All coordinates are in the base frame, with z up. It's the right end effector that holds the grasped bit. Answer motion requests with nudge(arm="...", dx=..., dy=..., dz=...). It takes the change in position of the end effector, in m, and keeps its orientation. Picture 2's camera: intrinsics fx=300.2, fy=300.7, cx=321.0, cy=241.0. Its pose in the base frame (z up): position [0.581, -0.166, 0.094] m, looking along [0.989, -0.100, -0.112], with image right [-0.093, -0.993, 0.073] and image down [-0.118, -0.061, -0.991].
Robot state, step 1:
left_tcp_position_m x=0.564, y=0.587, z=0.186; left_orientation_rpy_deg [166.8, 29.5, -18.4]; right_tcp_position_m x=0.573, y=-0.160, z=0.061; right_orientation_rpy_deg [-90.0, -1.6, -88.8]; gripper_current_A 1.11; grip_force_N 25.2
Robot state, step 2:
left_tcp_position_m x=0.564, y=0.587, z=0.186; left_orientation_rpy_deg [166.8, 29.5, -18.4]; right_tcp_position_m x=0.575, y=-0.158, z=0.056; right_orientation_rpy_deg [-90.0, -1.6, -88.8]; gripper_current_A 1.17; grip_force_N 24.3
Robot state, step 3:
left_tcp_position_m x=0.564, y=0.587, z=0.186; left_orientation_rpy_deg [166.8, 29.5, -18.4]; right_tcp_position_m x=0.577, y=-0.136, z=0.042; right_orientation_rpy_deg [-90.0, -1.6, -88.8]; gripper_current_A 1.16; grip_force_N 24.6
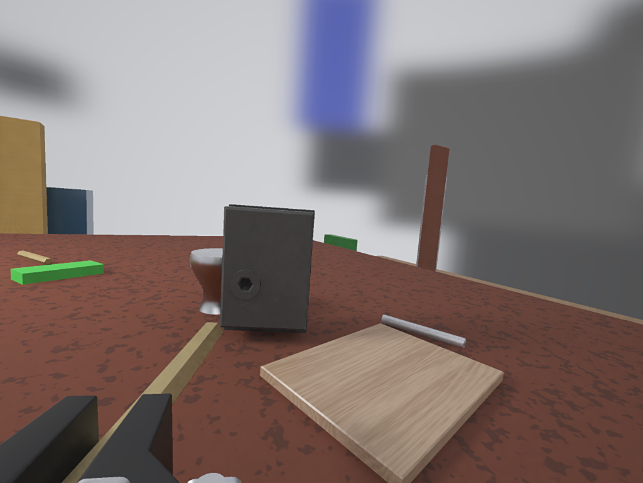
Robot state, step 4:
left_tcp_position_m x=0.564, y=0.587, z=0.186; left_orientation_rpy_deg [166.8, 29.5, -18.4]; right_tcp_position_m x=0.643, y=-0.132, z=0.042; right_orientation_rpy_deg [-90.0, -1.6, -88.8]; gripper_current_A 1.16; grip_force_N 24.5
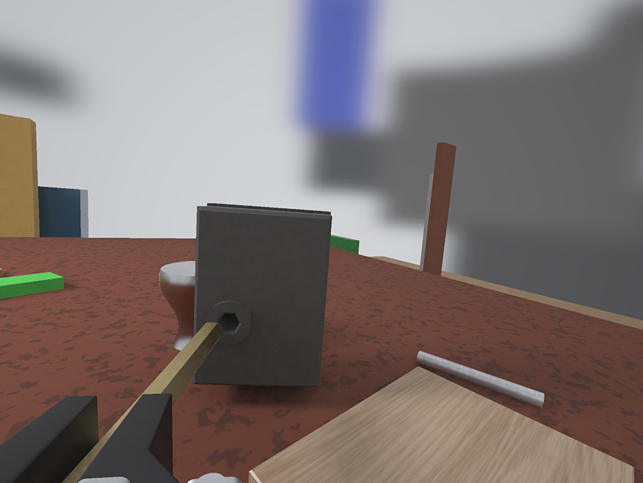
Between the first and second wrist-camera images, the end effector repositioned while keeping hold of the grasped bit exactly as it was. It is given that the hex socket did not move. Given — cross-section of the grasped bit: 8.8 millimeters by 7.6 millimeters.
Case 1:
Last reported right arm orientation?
[-90.0, -1.6, -88.8]
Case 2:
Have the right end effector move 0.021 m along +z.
nudge(arm="right", dx=0.000, dy=0.000, dz=0.021)
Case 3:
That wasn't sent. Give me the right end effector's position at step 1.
x=0.573, y=-0.160, z=0.061
